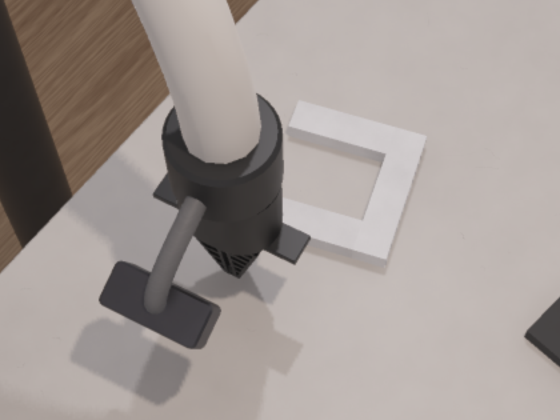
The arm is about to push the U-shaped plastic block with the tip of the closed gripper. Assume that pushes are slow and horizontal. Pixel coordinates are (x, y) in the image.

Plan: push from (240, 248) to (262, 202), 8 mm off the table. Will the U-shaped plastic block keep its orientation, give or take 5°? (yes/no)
no
